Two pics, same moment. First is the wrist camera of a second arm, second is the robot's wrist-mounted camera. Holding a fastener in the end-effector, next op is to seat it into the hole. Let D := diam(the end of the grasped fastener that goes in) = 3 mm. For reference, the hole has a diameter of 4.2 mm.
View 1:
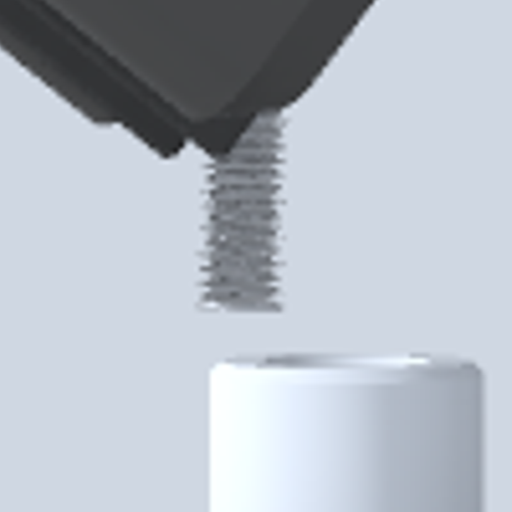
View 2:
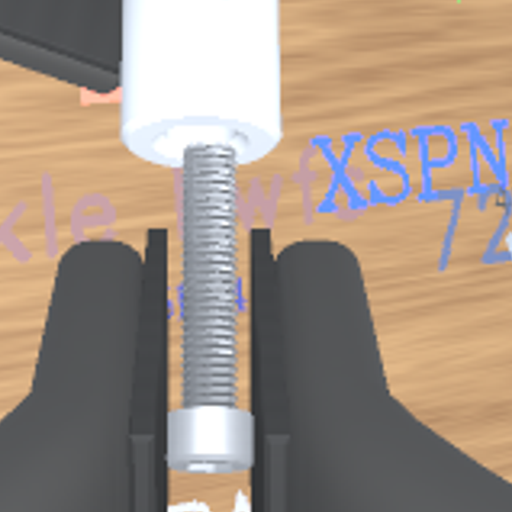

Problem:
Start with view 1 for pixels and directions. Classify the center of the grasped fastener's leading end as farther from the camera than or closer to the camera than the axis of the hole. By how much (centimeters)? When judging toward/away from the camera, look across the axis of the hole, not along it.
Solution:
0.07 cm closer
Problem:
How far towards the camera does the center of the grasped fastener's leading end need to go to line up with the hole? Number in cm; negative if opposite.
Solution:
-0.07
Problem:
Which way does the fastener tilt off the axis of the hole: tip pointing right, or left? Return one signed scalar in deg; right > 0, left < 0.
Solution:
-2
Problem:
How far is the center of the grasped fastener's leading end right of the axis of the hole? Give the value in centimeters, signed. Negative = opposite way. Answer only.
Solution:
-0.35
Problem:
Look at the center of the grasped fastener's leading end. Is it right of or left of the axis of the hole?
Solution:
Left
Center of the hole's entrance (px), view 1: [346, 360]
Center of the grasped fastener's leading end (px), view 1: [239, 310]
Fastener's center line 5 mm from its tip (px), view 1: [244, 156]
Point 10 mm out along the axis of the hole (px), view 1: [345, 56]
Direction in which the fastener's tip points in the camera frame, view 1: [-0.04, 1.00, -0.01]
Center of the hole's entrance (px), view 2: [200, 143]
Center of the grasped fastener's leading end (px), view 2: [209, 149]
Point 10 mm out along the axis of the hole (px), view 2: [201, 319]
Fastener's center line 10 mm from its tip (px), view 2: [209, 335]
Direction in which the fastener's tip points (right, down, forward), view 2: [0.01, -0.90, 0.43]
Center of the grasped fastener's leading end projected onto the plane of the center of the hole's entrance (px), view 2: [209, 119]
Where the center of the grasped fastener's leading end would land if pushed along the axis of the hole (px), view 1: [239, 362]
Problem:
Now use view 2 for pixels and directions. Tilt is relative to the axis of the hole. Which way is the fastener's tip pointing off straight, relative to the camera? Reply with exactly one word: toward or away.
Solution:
toward
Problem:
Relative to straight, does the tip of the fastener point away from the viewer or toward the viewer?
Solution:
toward
